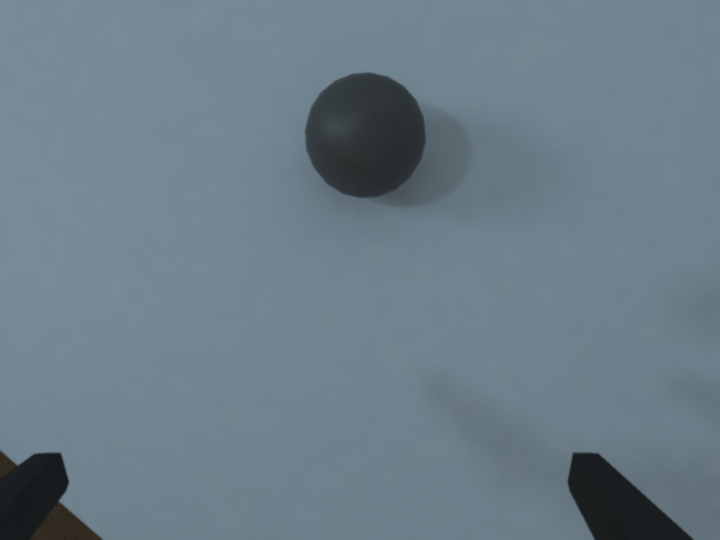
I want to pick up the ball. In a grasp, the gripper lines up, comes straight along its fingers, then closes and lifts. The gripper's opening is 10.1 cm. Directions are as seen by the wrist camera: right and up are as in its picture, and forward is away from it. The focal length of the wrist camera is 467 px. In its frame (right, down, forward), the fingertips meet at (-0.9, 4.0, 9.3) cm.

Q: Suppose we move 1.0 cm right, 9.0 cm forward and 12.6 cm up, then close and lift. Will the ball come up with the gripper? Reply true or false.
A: false

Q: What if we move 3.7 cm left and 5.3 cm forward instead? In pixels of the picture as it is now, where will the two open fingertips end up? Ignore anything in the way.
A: (54, 396) and (375, 395)

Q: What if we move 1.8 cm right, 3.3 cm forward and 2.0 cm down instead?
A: (209, 489) and (582, 489)

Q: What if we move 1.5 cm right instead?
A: (141, 467) and (647, 467)
